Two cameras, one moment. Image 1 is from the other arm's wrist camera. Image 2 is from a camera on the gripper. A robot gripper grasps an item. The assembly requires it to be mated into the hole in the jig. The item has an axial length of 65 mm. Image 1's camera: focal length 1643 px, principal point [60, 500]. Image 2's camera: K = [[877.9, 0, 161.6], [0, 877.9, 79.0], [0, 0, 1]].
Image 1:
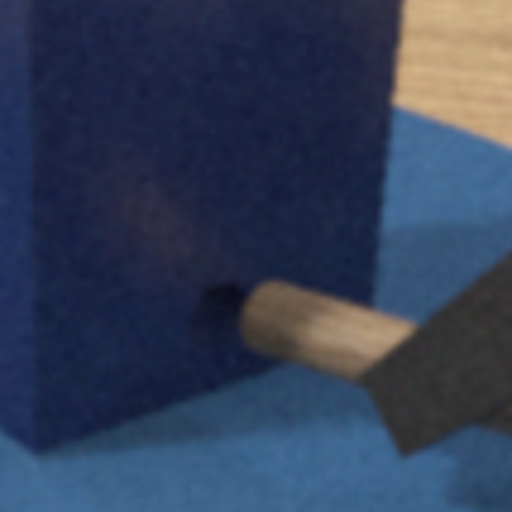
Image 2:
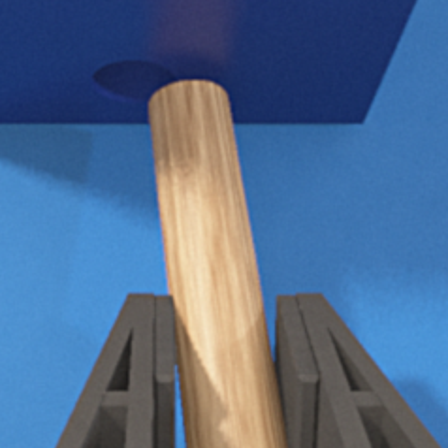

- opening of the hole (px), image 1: [217, 317]
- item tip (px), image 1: [266, 317]
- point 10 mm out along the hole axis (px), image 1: [263, 342]
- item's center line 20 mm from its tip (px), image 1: [373, 351]
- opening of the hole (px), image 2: [134, 82]
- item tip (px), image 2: [188, 103]
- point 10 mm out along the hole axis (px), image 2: [132, 151]
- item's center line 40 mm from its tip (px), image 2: [232, 421]
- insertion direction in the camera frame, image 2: [0.00, -0.87, 0.50]
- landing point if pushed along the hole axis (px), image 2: [187, 85]
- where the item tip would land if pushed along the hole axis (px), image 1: [254, 310]
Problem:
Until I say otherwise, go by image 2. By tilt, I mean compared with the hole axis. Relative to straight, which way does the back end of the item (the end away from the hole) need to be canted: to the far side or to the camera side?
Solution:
Far side
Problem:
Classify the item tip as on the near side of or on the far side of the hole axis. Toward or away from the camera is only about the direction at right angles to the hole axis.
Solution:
far side
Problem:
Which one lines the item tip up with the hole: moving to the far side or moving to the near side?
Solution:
near side
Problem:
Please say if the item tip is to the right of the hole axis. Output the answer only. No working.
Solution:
yes
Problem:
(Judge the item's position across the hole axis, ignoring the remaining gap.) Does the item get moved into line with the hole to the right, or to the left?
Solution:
left
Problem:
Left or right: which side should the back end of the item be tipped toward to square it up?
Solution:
Left
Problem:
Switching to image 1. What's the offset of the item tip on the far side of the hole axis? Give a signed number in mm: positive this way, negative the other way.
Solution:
6.2
